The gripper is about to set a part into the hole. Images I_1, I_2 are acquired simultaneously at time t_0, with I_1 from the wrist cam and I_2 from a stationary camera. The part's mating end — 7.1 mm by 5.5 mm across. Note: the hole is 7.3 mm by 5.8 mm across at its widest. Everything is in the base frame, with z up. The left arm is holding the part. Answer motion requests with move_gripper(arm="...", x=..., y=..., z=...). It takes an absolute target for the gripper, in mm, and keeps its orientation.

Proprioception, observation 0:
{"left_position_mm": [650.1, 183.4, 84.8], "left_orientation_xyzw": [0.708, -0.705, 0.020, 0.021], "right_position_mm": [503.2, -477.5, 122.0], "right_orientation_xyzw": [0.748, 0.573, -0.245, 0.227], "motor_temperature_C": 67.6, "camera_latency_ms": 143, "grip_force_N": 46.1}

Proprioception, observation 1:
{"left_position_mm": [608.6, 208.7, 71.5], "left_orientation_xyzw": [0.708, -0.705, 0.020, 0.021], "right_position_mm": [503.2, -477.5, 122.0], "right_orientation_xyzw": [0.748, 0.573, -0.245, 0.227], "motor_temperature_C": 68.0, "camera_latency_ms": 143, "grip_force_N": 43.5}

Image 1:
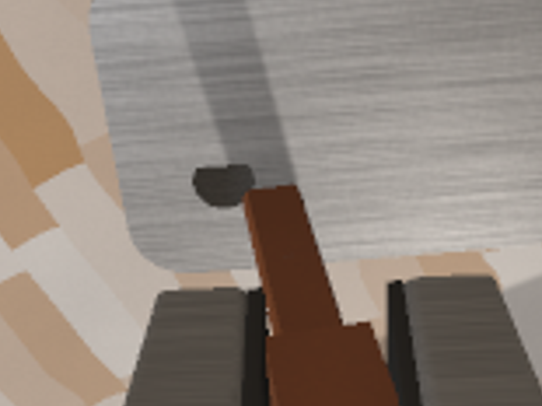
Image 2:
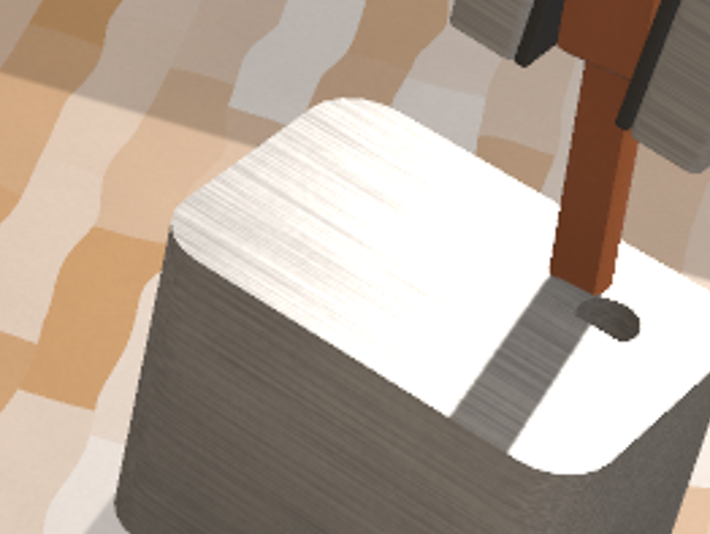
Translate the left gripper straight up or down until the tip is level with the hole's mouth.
move_gripper(arm="left", x=608.6, y=208.7, z=70.1)
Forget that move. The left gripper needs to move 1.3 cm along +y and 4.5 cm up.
move_gripper(arm="left", x=608.6, y=221.7, z=116.5)
